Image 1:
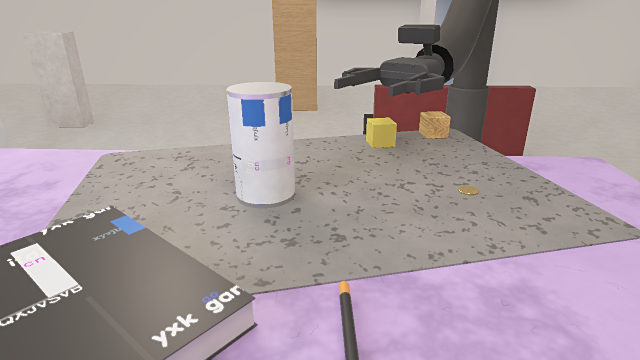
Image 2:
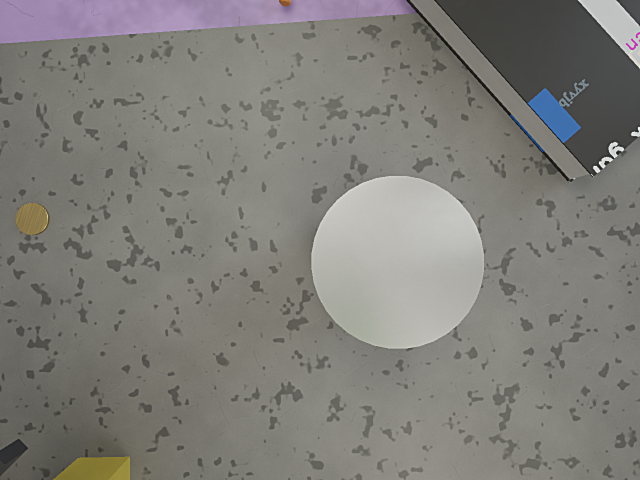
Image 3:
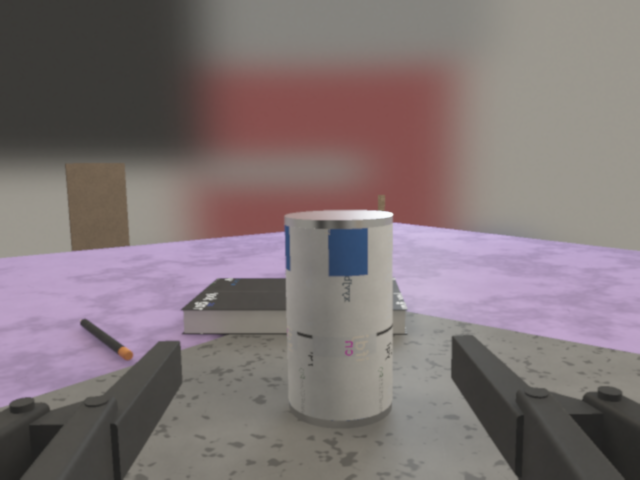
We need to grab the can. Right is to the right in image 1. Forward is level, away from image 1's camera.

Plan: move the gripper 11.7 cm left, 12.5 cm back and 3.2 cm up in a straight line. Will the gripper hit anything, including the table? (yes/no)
no
